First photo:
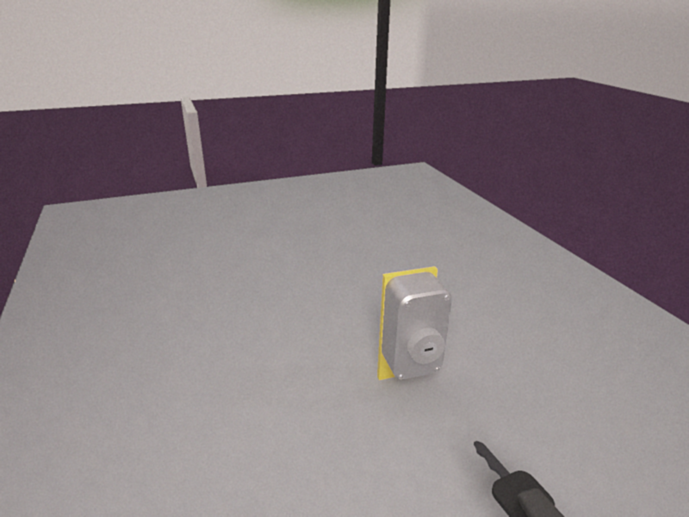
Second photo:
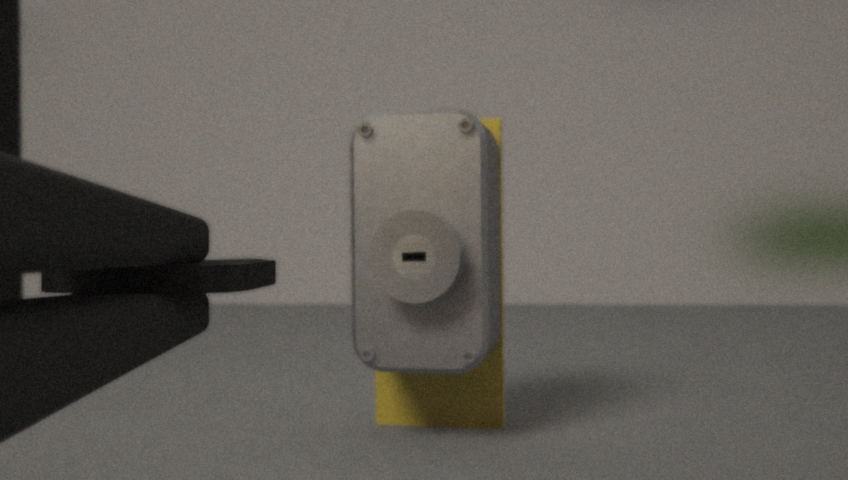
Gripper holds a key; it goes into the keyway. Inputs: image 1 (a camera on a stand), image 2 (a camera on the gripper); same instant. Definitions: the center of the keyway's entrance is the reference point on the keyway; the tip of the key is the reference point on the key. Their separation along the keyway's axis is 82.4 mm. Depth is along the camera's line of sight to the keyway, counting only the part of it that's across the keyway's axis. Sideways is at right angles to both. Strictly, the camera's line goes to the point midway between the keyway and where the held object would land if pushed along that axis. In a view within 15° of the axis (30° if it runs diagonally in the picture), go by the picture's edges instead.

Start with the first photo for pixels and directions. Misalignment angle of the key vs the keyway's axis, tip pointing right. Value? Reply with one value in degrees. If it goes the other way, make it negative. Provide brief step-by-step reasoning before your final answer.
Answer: Tip at (475, 442)
30 mm back along its center line: (512, 485)
If it were straight, that would be at (504, 487)
The difference has a component of 7.6 px right
At about 1.93 px/mm, that's 7.6 / 1.93 = 3.9 mm
Its back end leans asin(3.9 / 30) = 7° that way, so its tip points left
So: -7
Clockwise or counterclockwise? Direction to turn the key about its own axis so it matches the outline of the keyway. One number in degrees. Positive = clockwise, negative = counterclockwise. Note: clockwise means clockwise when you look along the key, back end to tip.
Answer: -1
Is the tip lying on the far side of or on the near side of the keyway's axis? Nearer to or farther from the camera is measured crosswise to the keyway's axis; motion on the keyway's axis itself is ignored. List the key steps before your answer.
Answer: The first photo: tip at (475, 442), keyway at (428, 349)
The second photo: tip at (250, 264), keyway at (413, 256)
Let g be the gap along the axis, d the offset away from the first photo's camera, and s the offset to the right in the first photo
s ≈ -8.6 mm
In the first photo it looks 56.6 mm out along the axis: 0.73 g + 0.68 d + 0.01 s = 56.6
In the second photo it looks -1.3 mm across the axis (down is positive): 0.9 d - 0.44 s = -1.3
Solving: g = 82.9 mm, d = -5.6 mm
So: Near side
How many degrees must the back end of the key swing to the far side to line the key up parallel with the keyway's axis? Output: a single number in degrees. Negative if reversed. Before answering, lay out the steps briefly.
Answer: Tip at (475, 442)
30 mm back along its center line: (512, 485)
If it were straight, that would be at (504, 487)
The difference has a component of 2.5 px to the far side
At about 1.01 px/mm, that's 2.5 / 1.01 = 2.5 mm
Its back end leans asin(2.5 / 30) = 5° that way, so its tip points to the near side
So: -5
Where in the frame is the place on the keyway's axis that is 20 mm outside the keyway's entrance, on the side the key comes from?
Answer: (441, 367)
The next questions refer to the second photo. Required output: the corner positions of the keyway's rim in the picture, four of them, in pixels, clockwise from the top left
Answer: (402, 252), (425, 252), (425, 261), (402, 261)
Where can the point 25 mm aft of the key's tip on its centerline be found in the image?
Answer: (201, 270)
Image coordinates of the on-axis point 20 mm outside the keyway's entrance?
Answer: (395, 258)
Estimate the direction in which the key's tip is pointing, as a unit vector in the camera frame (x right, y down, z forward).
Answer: [0.07, 0.00, 1.00]
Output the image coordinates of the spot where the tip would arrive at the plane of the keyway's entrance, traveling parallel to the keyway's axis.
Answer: (378, 255)
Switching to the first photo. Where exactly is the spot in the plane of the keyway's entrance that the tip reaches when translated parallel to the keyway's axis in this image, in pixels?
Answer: (415, 351)
